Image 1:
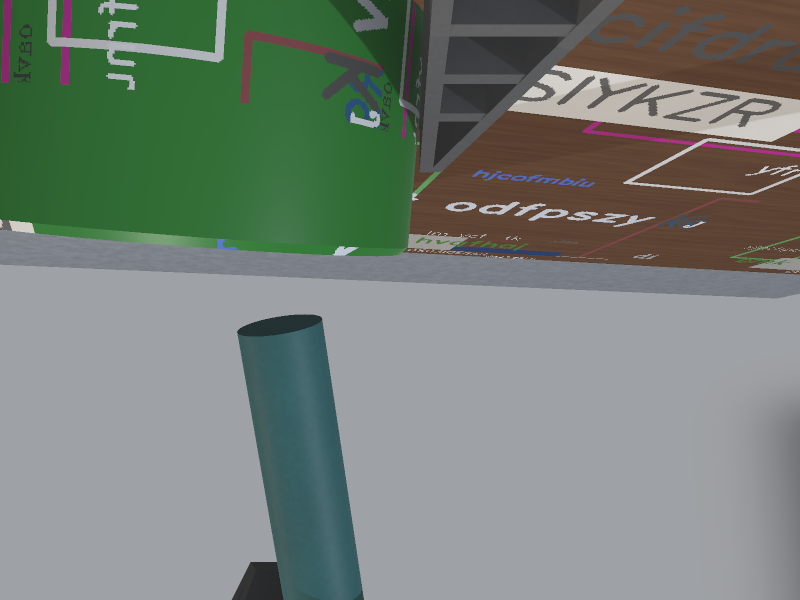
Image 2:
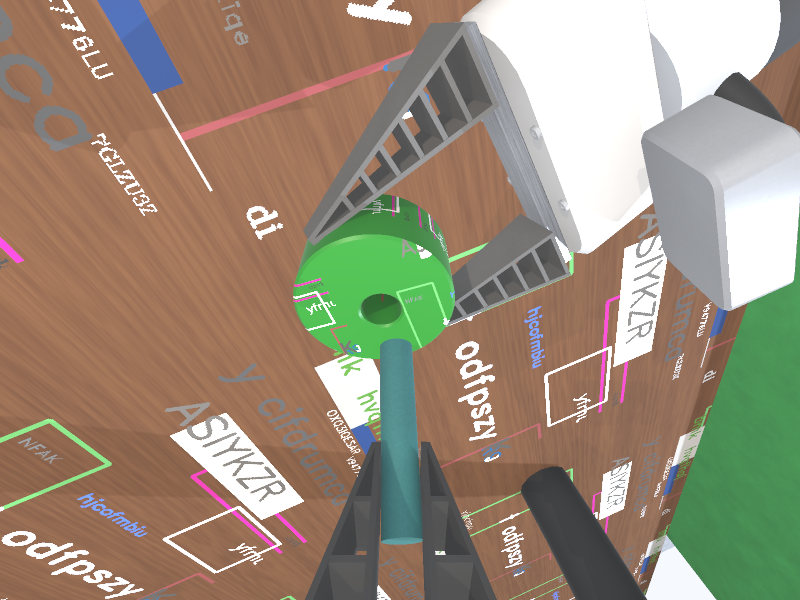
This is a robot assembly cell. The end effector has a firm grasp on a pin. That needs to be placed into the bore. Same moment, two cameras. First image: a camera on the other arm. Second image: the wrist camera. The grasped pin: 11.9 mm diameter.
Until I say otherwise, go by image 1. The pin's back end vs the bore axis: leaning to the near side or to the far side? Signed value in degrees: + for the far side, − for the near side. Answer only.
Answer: 3
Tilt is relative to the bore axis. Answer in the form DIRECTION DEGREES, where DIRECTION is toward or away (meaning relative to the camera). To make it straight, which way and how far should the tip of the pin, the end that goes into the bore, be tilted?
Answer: away 3
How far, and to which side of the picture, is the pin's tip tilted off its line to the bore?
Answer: 13° to the left
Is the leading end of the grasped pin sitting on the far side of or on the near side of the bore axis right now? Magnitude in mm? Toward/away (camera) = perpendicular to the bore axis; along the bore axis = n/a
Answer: near side, 2.5 mm
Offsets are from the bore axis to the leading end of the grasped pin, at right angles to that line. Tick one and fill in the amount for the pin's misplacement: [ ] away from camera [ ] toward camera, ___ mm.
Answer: Toward camera, 2.5 mm
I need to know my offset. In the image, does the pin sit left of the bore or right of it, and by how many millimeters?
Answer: Right of it, 9.3 mm
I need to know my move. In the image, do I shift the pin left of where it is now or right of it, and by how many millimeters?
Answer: Left of it, 9.3 mm
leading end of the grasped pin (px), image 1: (280, 324)
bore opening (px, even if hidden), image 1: (218, 238)
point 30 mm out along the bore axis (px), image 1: (205, 447)
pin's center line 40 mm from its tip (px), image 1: (321, 580)
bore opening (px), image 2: (381, 311)
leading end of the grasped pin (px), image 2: (396, 347)
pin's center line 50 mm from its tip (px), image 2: (400, 492)
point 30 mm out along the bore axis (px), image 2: (379, 372)
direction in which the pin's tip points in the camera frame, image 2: [-0.04, -0.79, 0.61]
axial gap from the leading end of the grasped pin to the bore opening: 11.3 mm
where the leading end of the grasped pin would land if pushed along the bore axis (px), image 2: (395, 326)
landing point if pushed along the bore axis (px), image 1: (285, 244)
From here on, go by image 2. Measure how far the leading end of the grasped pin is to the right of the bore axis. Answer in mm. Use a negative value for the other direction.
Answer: 5.7
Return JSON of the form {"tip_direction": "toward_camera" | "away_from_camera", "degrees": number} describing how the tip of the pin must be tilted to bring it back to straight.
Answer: {"tip_direction": "away_from_camera", "degrees": 13}
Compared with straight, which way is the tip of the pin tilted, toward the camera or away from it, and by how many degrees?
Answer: Toward the camera, 13°
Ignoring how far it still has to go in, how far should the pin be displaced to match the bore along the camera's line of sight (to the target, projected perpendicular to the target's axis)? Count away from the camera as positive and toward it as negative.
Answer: -7.7 mm
